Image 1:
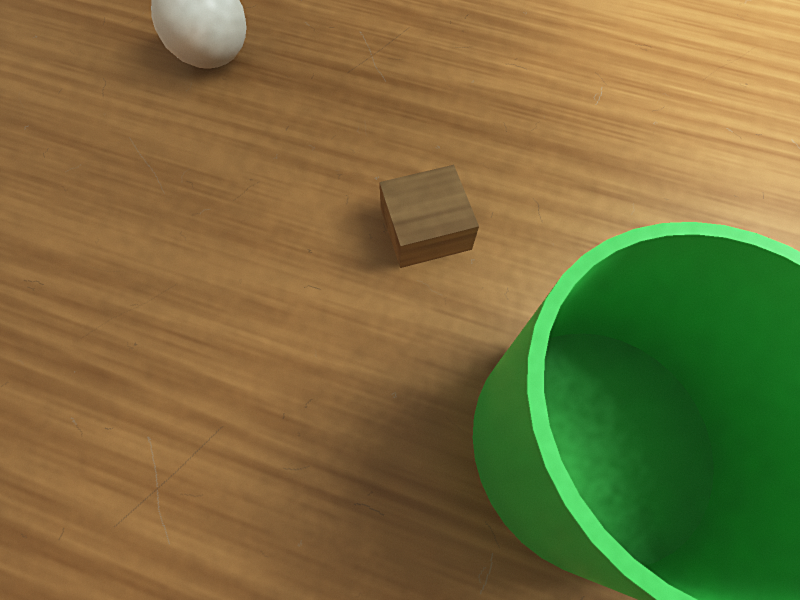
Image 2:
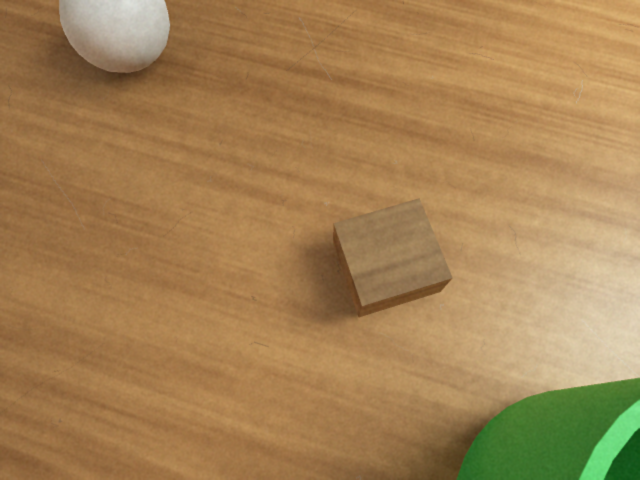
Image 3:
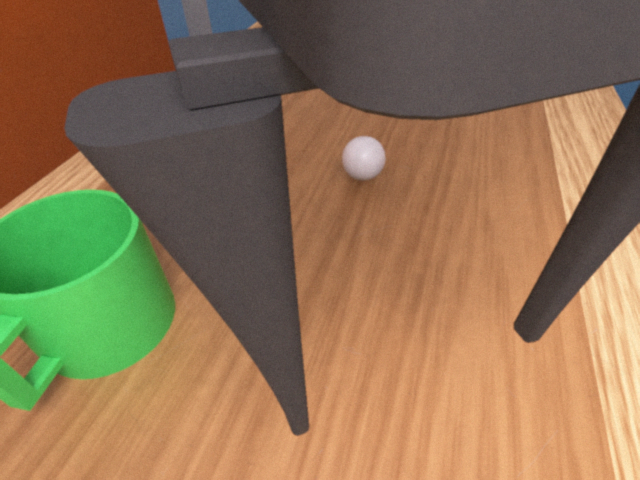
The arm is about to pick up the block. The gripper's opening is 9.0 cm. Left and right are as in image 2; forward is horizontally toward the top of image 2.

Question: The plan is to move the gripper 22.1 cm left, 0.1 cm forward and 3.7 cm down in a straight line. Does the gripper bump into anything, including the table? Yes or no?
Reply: No
